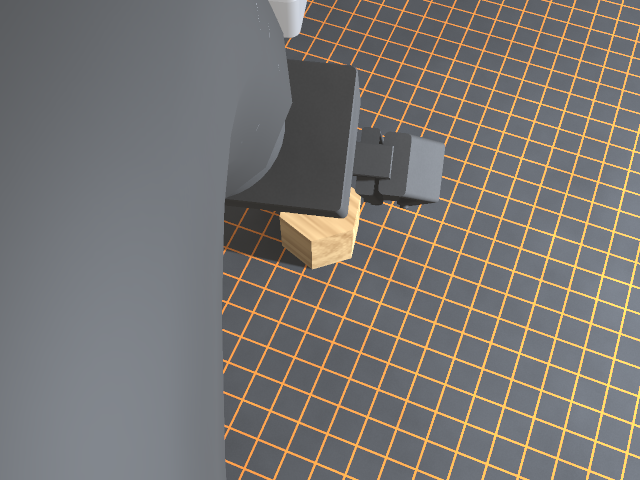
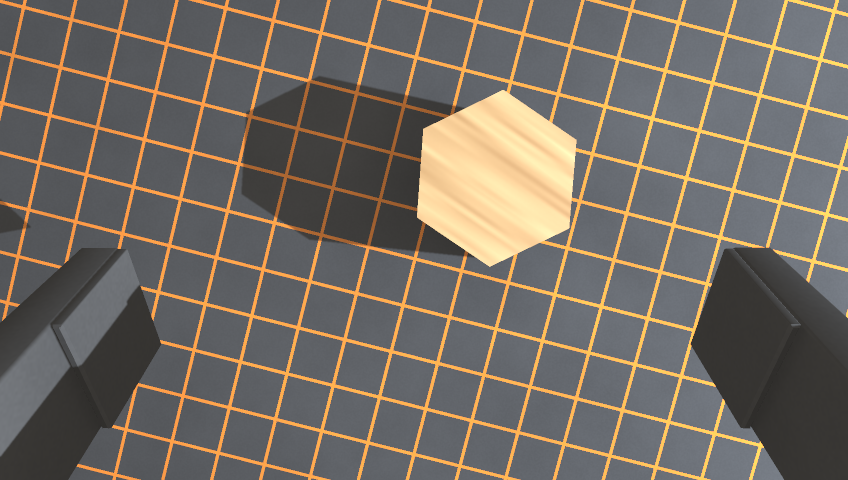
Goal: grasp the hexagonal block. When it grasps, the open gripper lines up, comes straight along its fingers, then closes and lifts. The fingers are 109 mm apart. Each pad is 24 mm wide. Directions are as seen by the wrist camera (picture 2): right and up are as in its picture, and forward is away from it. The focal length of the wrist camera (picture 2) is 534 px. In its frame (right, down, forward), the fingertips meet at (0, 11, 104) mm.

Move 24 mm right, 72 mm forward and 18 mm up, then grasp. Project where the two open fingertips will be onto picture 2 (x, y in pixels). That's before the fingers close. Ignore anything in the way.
(331, 221) and (661, 221)

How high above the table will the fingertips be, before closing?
41 mm

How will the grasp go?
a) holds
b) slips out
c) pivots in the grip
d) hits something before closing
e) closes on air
b

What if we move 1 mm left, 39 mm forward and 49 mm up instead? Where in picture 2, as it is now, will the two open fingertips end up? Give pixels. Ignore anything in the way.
(217, 99) and (623, 99)

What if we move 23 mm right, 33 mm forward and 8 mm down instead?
(300, 316) and (725, 316)

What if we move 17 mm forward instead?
(184, 290) and (666, 290)
